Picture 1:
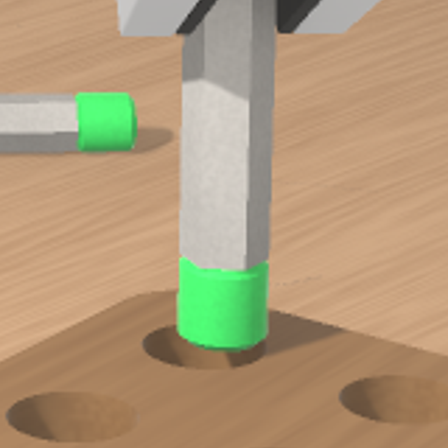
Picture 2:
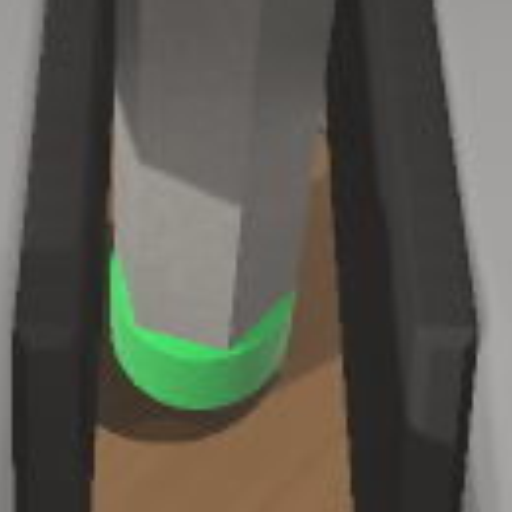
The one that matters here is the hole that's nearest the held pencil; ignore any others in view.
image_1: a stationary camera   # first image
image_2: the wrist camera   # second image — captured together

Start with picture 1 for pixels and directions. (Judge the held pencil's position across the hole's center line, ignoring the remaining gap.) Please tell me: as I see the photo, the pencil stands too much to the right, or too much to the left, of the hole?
Too much to the right
